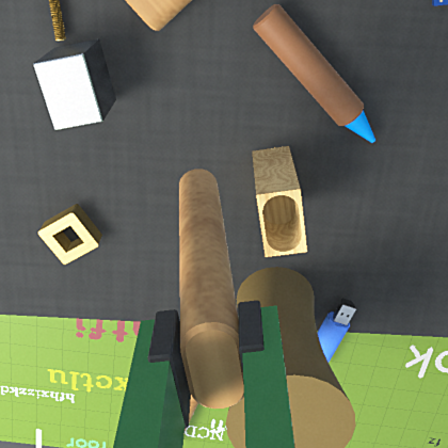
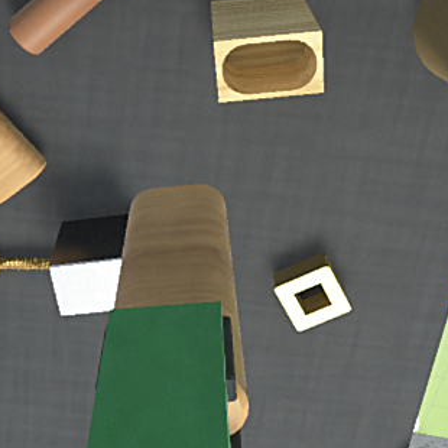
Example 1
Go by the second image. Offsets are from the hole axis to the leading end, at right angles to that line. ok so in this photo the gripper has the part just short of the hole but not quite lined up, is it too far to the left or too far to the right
too far to the left
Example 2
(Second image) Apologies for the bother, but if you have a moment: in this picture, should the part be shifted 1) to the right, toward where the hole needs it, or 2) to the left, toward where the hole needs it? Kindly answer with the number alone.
1
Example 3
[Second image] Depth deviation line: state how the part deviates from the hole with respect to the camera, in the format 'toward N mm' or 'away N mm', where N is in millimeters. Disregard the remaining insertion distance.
away 29.4 mm
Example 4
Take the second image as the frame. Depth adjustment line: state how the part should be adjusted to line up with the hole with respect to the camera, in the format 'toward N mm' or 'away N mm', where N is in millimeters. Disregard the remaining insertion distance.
toward 29.4 mm
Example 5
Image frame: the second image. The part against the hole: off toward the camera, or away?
away
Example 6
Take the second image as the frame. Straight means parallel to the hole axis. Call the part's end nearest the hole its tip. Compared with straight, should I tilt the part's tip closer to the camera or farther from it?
Closer to the camera.
